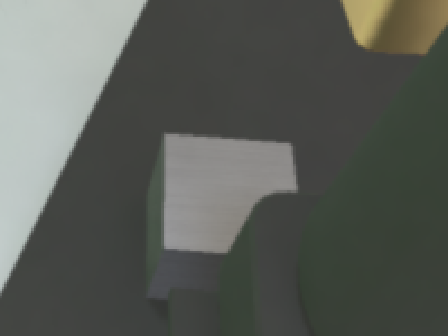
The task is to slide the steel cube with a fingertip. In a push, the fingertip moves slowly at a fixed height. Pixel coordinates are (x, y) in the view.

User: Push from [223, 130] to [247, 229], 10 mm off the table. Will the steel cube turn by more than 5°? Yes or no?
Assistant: Yes

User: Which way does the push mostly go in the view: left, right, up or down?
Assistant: down
